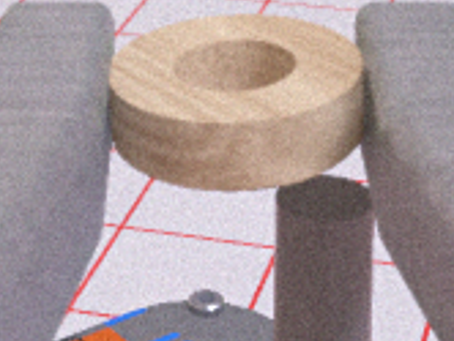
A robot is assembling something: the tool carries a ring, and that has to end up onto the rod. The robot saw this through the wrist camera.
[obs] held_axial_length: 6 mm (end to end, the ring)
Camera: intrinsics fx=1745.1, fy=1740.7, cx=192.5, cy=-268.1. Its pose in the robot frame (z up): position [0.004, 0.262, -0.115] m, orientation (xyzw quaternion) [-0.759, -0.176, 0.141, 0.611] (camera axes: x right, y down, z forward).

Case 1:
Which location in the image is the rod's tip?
(324, 197)
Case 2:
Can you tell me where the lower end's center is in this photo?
(238, 131)
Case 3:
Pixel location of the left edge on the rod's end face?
(274, 196)
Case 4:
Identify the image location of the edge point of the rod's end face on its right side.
(374, 199)
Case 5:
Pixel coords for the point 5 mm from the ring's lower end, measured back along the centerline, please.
(235, 73)
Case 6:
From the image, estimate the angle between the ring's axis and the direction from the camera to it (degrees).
63
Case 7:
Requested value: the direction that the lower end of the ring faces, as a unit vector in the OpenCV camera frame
[0.05, 0.97, 0.24]
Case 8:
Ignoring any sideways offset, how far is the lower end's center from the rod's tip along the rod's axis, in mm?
8.0 mm
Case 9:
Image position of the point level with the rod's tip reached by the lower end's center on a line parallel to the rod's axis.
(237, 222)
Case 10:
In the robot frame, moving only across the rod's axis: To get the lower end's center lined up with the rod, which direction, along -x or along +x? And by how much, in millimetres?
4.7 mm +x
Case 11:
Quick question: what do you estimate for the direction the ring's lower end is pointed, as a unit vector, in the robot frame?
[0.04, 0.05, -1.00]
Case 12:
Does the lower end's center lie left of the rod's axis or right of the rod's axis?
left
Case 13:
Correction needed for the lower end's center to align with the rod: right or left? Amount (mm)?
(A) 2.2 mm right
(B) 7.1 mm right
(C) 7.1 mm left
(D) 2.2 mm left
B
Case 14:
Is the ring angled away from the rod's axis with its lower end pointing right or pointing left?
right
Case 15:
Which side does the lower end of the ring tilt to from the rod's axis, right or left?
right
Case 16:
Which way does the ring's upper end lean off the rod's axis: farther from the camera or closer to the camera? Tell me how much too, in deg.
2° closer
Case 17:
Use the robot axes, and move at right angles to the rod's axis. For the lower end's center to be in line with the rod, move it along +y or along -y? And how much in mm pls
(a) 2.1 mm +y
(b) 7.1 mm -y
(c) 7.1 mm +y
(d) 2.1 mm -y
c
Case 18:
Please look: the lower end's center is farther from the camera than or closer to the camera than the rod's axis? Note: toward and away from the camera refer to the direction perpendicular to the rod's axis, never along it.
closer
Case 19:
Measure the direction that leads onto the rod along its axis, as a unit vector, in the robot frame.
[0.00, 0.00, -1.00]
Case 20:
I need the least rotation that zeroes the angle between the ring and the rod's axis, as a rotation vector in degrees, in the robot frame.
[-3, 2, 0]
